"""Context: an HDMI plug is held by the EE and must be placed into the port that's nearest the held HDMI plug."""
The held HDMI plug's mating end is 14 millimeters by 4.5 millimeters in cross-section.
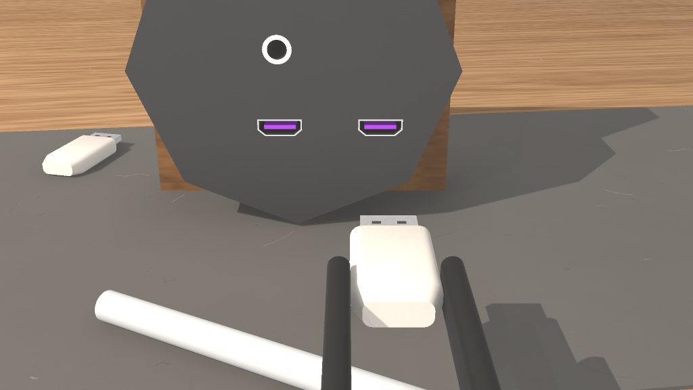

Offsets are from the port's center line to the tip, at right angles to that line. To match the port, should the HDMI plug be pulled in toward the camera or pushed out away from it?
Pushed out
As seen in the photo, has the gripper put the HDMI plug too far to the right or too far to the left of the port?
It has put it too far to the left.
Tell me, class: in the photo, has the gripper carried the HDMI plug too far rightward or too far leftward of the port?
It has carried it too far leftward.
